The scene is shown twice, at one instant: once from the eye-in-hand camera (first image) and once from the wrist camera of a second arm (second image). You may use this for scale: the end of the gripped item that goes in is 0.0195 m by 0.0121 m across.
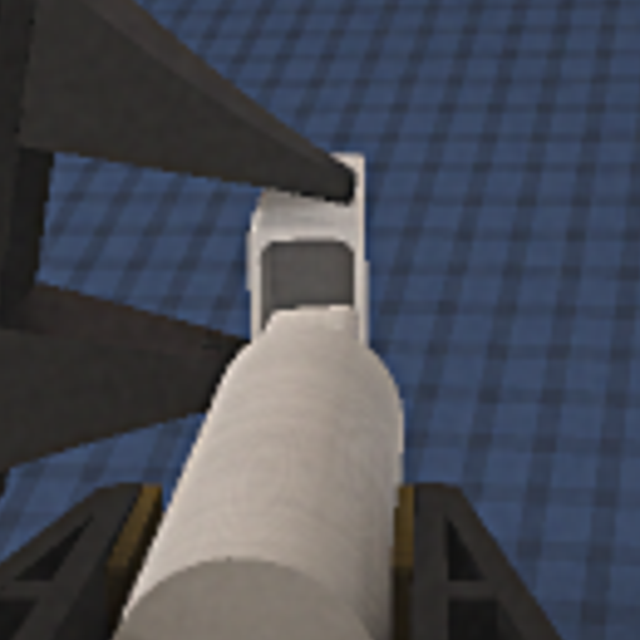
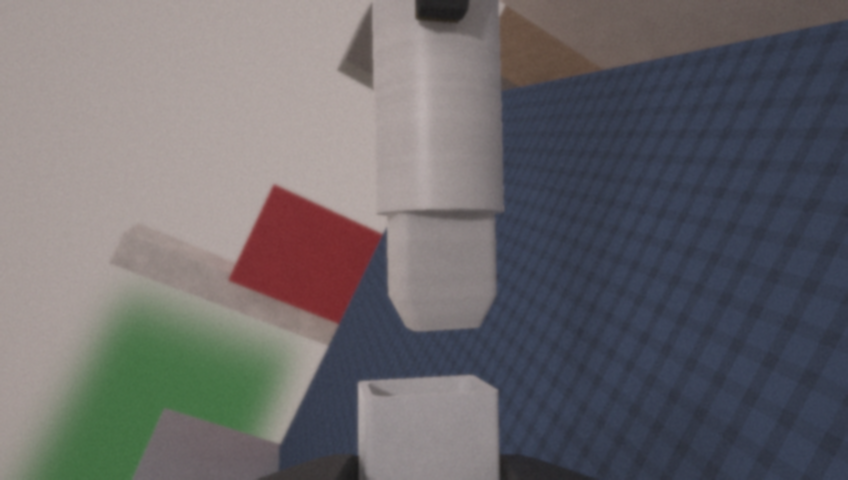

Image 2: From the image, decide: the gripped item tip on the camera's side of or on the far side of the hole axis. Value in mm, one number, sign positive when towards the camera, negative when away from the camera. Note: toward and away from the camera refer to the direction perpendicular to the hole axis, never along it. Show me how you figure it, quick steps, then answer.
Image 2: tip at [442, 326], hole at [424, 386]
Image 1: tip at [323, 363], hole at [308, 310]
Let g be the gap along the axis, d the offset away from image 2's camera, and s the offset to the right in image 2
s ≈ 3.6 mm
In image 2 it looks 11.1 mm out along the axis: 0.98 g + 0.2 d = 11.1
In image 1 it looks 2.8 mm across the axis (right is positive): 1.0 d - 0.08 s = 2.8
Solving: g = 10.7 mm, d = 3.1 mm
Final answer: -3.1

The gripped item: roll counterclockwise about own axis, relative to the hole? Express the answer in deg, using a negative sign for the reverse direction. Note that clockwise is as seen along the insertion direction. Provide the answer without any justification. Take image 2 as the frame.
4

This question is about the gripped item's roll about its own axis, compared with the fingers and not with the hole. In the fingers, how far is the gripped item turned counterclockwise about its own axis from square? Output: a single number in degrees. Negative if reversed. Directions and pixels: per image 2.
4

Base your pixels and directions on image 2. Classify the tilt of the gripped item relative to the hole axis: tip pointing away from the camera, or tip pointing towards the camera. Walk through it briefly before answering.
Tip at [442, 326]
50 mm back along its center line: [437, 71]
If it were straight, that would be at [437, 75]
The difference has a component of 4.5 px towards the camera
At about 1.88 px/mm, that's 4.5 / 1.88 = 2.4 mm
Its tail end leans asin(2.4 / 50) = 3° that way, so its tip points away from the camera
Final answer: Away
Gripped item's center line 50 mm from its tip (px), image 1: [286, 524]
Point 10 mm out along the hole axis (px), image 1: [305, 332]
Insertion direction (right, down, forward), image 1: [-0.05, -0.27, 0.96]
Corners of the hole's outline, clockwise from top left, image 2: [366, 382], [467, 376], [488, 390], [373, 397]
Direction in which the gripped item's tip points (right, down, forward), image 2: [0.02, 1.00, -0.03]
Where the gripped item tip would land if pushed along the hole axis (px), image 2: [443, 382]
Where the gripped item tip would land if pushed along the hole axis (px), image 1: [325, 338]
